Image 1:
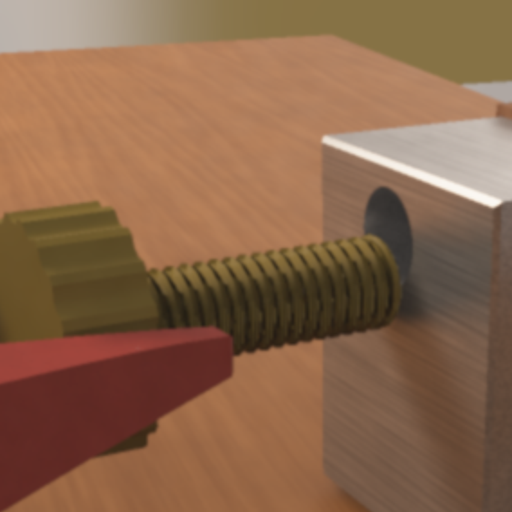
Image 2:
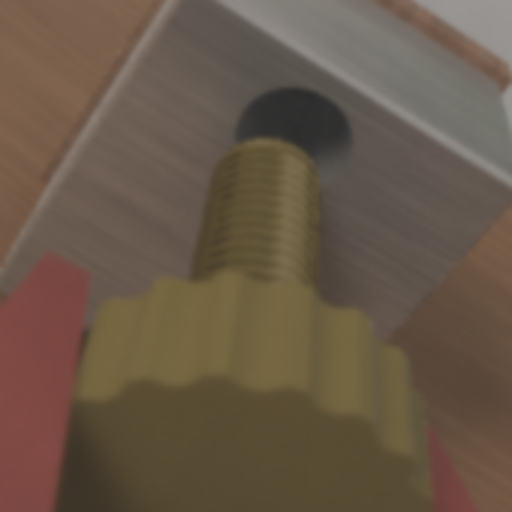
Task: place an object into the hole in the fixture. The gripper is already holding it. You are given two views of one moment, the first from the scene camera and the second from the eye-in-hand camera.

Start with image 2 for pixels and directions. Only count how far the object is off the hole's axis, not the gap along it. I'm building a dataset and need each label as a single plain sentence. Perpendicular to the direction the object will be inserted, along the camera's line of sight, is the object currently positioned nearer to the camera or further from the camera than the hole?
It is positioned further from the camera.

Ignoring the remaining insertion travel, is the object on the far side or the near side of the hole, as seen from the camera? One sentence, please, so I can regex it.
It is on the far side.

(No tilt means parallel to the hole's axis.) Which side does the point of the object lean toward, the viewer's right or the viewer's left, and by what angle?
The viewer's left, 2°

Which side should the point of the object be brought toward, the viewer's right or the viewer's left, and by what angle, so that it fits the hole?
The viewer's right, 2°

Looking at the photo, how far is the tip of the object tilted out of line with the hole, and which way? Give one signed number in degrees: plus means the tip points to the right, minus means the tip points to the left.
-2°

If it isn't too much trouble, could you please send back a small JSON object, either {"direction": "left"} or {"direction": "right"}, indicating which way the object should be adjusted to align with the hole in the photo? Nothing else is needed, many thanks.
{"direction": "right"}

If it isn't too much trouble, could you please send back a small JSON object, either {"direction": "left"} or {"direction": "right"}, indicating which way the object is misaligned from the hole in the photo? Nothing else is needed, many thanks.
{"direction": "left"}

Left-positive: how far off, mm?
3.4 mm
